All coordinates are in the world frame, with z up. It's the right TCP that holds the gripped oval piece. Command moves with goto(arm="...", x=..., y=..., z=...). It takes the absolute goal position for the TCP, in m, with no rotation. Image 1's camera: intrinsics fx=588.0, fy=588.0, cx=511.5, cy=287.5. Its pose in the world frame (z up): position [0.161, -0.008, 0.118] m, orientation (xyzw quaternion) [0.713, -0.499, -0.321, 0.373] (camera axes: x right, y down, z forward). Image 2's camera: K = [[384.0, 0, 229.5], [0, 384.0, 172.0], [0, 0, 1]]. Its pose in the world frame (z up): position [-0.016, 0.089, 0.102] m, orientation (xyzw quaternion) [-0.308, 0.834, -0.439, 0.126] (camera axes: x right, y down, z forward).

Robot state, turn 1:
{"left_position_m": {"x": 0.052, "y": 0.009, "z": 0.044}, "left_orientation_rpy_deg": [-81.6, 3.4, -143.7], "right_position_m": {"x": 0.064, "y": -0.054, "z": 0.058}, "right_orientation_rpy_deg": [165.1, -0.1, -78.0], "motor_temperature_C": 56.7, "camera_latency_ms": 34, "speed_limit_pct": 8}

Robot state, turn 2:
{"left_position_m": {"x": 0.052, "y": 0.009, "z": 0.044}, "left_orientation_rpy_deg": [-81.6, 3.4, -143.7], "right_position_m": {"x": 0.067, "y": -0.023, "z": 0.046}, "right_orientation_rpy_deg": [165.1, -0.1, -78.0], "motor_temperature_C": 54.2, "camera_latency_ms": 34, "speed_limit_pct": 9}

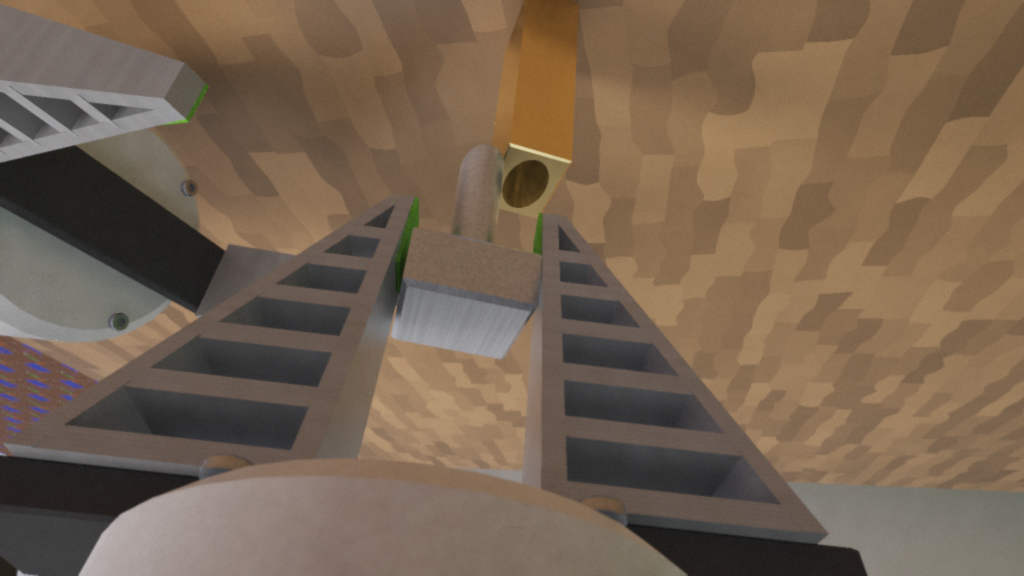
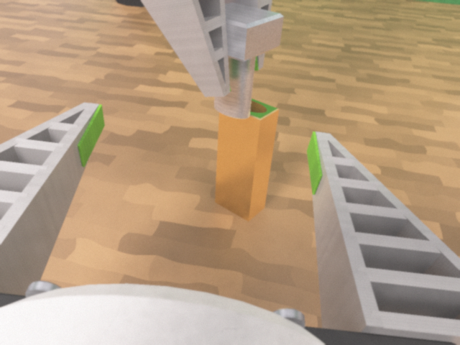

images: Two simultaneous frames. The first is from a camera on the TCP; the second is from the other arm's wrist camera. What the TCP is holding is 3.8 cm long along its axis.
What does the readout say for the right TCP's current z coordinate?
0.046
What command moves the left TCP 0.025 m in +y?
goto(arm="left", x=0.052, y=0.034, z=0.044)
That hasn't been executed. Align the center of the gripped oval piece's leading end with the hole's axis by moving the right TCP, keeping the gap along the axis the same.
goto(arm="right", x=0.066, y=-0.033, z=0.046)
